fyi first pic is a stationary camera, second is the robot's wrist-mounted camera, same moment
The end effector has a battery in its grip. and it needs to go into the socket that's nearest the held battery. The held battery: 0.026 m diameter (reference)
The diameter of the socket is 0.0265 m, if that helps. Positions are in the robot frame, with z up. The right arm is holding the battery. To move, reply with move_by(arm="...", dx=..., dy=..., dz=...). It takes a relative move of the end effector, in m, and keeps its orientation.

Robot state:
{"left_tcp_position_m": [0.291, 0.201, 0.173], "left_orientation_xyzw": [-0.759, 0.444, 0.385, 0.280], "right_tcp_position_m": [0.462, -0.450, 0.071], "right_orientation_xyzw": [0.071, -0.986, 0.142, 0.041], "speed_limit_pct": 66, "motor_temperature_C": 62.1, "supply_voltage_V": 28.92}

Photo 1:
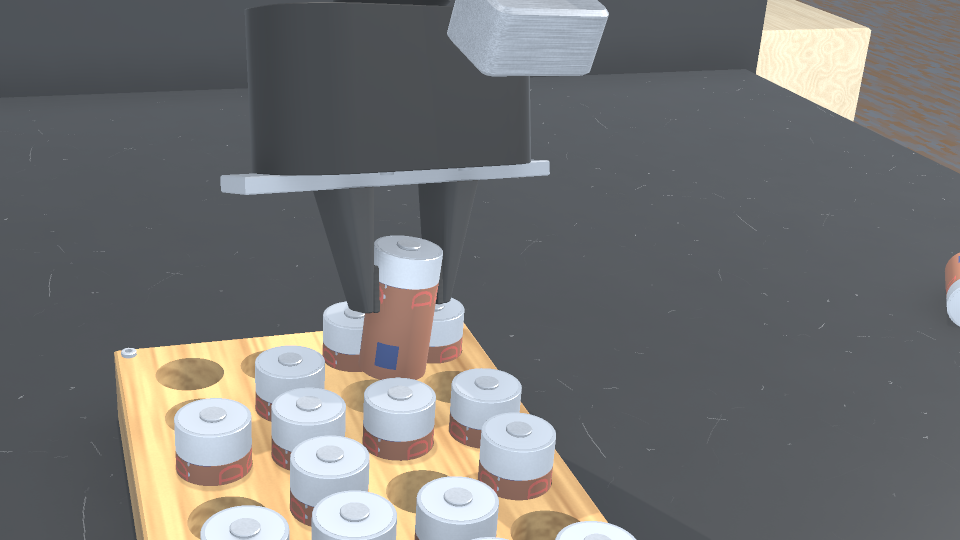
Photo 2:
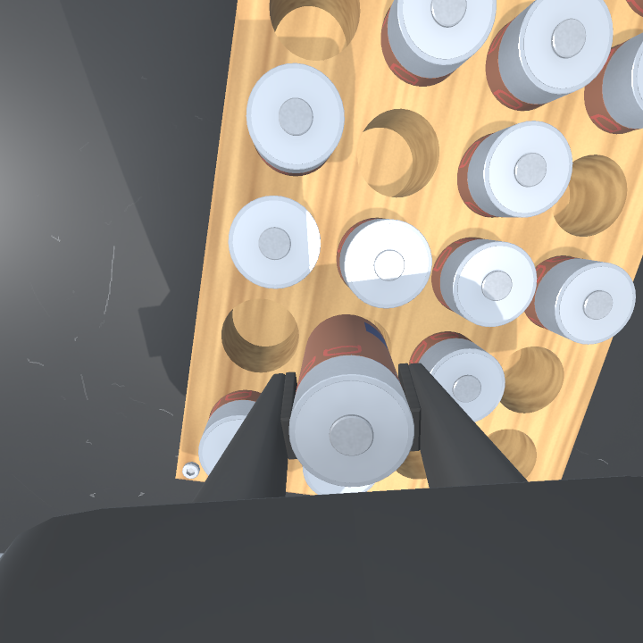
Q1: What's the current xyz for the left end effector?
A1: [0.291, 0.201, 0.173]

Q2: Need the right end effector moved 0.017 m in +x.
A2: move_by(arm="right", dx=0.017, dy=0.000, dz=0.000)
